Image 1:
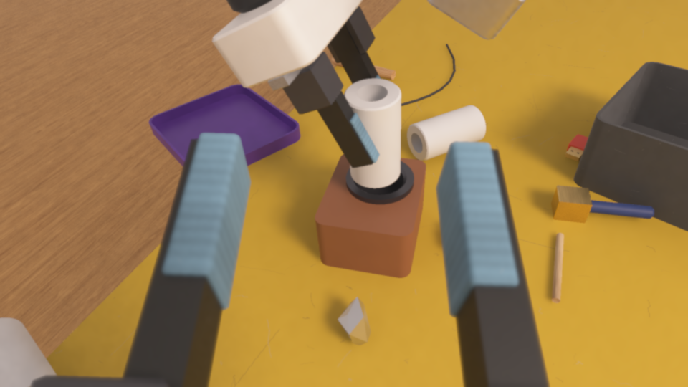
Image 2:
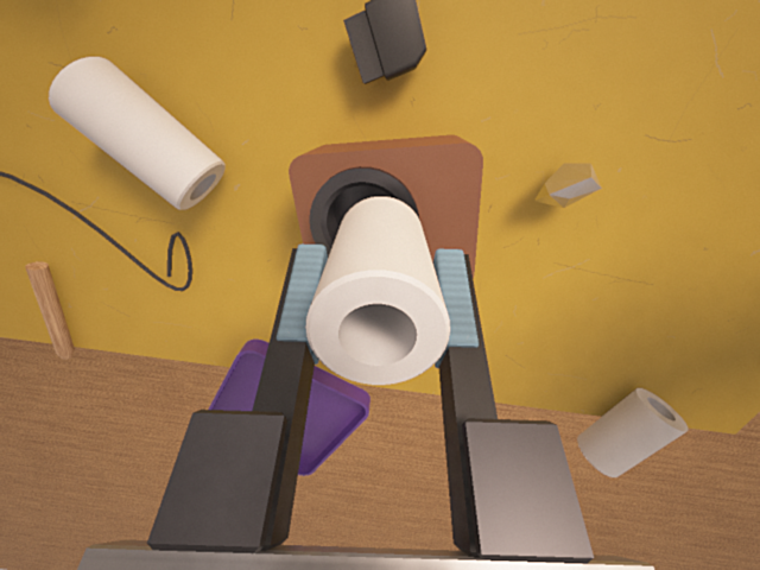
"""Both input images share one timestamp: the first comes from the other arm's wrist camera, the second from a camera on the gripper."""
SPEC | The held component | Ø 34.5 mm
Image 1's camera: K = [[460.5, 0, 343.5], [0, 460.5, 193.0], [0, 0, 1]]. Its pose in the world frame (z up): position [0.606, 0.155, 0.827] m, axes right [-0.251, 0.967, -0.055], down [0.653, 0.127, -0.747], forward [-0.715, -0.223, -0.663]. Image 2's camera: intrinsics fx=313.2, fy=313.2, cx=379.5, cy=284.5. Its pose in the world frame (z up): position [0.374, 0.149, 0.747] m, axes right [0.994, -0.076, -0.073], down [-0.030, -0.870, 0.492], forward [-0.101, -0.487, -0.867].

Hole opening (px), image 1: (379, 176)
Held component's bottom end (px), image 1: (375, 170)
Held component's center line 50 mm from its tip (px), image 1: (372, 110)
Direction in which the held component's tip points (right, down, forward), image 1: [0.08, 0.71, 0.70]
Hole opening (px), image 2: (364, 226)
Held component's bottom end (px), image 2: (381, 238)
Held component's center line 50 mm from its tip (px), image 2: (378, 306)
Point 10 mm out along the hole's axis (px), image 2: (361, 234)
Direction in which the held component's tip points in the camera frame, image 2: [0.02, -0.50, 0.87]
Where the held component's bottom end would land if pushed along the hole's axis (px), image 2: (382, 228)
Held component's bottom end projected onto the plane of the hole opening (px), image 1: (375, 184)
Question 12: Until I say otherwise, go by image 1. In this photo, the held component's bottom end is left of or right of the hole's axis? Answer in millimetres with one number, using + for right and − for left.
-3.2
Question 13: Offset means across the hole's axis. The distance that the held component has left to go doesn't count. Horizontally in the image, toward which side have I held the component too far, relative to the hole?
The left.
